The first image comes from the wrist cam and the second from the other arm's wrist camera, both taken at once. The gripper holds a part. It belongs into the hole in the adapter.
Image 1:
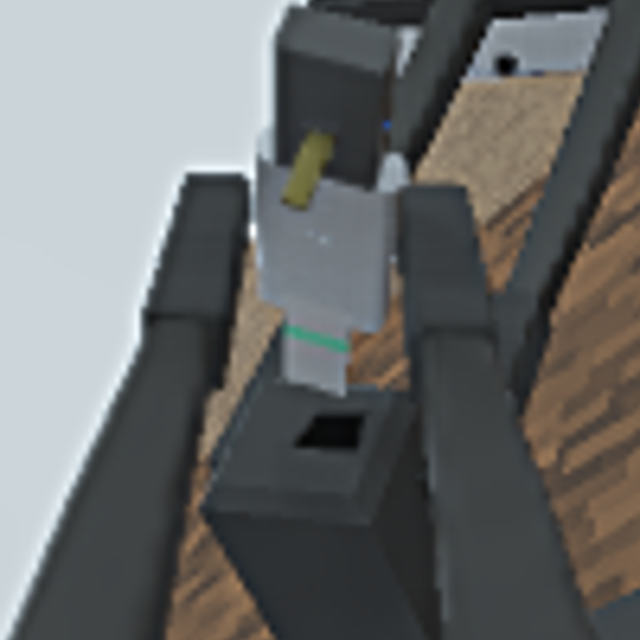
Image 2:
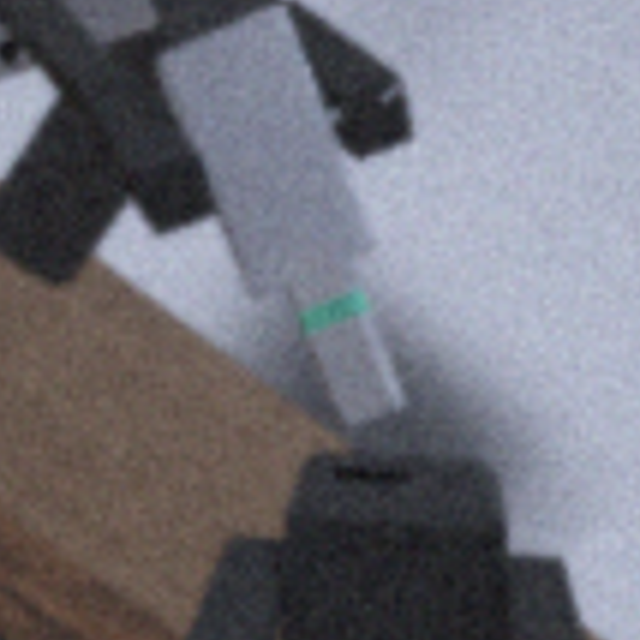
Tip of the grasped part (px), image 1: (320, 370)
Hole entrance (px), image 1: (332, 429)
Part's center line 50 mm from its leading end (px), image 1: (331, 135)
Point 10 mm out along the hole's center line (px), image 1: (306, 375)
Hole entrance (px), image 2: (370, 475)
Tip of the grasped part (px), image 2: (373, 418)
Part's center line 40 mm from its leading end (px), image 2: (240, 88)
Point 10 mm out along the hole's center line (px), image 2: (374, 392)
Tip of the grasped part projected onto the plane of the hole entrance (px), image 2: (369, 482)
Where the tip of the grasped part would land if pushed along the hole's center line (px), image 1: (339, 411)

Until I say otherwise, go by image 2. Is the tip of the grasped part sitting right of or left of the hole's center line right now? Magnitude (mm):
0.0 mm

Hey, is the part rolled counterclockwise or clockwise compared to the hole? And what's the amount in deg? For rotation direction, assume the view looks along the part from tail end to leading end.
Can't tell exactly from this view: probably between 14 deg clockwise and 15 deg counterclockwise. I'd look again from closer, or from another side.

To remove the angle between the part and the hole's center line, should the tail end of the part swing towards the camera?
Yes

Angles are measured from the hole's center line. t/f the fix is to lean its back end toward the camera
true

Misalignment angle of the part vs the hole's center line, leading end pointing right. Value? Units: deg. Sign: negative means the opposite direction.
25

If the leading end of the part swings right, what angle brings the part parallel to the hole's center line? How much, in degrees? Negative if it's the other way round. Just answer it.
-25

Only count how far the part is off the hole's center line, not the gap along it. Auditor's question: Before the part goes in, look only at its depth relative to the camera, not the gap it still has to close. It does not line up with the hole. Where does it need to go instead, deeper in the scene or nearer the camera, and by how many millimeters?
Deeper in the scene, 3.1 mm

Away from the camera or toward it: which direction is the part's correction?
Away from the camera.
